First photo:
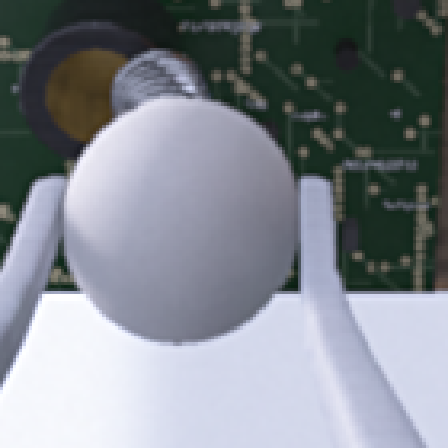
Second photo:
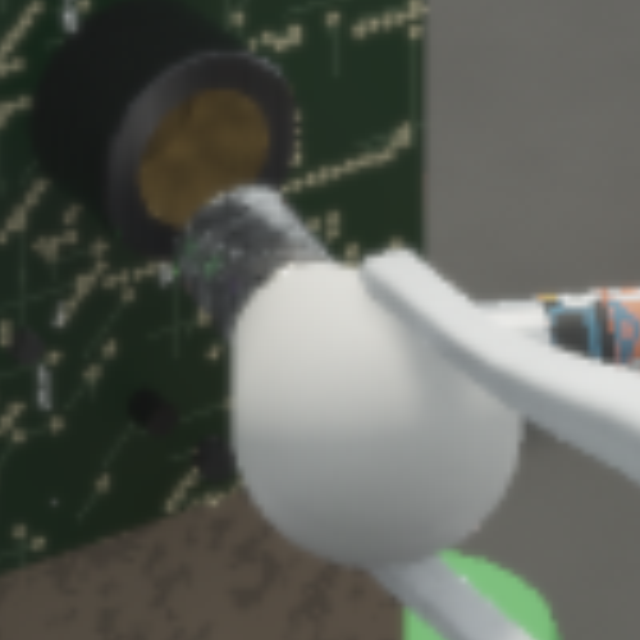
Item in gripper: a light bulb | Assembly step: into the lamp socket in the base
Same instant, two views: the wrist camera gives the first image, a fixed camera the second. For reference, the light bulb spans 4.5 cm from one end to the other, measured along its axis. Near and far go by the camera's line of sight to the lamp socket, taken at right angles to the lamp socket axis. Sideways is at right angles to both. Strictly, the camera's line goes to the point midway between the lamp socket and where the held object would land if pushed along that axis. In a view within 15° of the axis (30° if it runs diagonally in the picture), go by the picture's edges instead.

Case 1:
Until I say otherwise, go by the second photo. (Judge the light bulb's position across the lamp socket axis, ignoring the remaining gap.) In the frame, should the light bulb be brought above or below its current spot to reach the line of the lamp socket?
Above
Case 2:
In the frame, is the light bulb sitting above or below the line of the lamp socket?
Below
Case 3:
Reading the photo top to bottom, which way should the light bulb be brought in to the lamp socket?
Toward the top
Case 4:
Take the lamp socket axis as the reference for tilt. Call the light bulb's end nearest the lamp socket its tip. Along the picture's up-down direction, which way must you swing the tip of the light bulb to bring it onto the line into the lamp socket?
Downward
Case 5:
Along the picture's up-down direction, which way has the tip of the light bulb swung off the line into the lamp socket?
Upward
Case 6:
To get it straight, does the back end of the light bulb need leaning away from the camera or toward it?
Toward the camera
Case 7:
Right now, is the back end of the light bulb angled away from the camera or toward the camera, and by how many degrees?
Away from the camera, 7 degrees
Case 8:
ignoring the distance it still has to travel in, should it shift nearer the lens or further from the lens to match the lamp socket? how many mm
nearer the lens, 8.1 mm
